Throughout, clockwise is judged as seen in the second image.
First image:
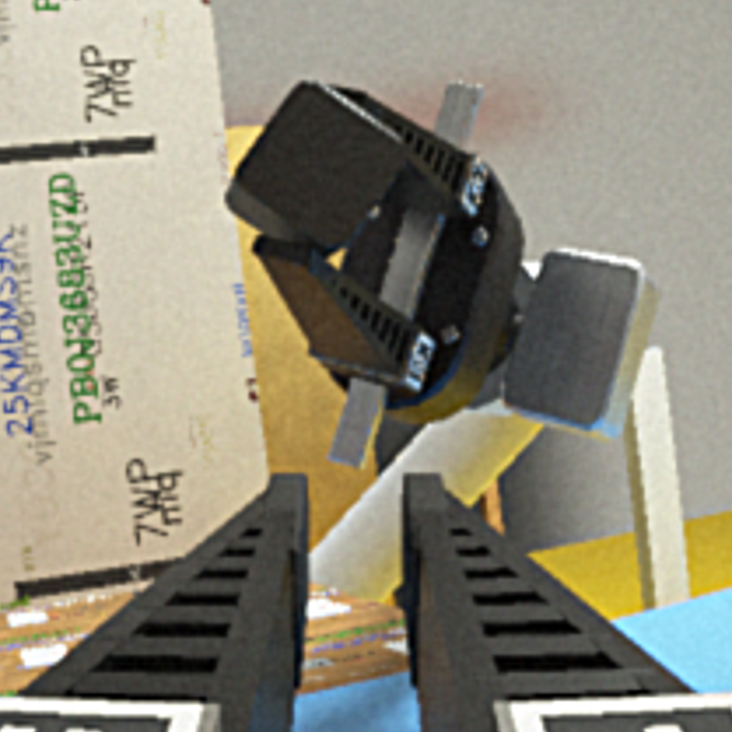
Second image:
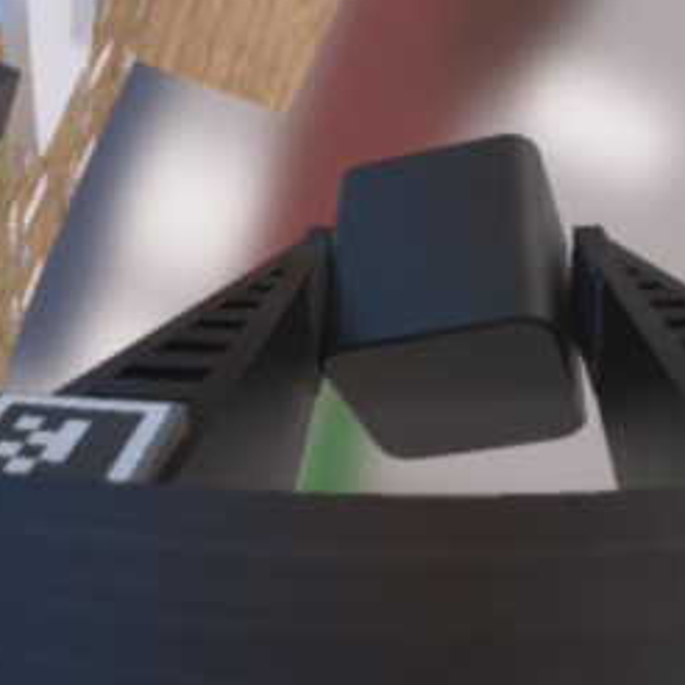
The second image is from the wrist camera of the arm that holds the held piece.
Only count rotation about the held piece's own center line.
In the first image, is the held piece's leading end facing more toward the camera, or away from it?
toward
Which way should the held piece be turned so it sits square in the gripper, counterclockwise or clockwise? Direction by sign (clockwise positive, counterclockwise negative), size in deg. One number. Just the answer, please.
15.7
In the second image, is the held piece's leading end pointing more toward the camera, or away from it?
away
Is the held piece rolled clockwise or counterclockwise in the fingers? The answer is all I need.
counterclockwise
